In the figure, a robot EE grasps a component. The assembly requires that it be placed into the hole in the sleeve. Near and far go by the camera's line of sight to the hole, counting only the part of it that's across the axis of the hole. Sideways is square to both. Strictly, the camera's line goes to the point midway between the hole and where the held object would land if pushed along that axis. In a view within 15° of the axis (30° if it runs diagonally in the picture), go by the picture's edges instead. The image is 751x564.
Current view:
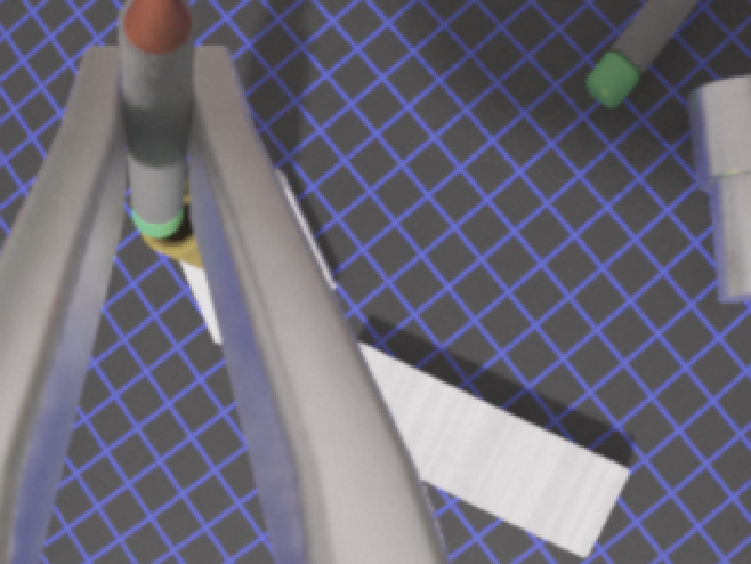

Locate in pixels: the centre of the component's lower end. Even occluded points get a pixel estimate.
x=157, y=214
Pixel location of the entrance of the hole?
x=173, y=216
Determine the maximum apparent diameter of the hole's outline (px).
52 px
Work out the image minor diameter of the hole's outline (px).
48 px
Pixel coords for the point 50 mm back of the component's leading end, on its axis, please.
x=157, y=114
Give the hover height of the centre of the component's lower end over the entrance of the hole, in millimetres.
4 mm
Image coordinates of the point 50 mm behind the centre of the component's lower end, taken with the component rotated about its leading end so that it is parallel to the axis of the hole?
x=24, y=144
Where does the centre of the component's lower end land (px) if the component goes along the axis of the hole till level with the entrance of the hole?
x=165, y=218
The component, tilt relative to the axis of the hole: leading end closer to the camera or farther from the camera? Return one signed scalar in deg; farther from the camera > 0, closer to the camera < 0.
16
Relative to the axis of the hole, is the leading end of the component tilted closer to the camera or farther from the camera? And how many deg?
farther, 16°
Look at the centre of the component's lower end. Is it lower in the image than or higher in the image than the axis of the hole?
lower
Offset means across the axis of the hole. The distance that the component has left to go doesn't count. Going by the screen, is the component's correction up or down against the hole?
The correction is up on the screen.
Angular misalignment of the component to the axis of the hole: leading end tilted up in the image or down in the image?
down
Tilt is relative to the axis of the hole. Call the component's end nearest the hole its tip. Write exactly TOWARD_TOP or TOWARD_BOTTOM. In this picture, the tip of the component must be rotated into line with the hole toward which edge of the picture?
TOWARD_TOP
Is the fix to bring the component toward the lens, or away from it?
Toward the lens, 1 mm.
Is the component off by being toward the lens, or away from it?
Away from the lens, 1 mm.
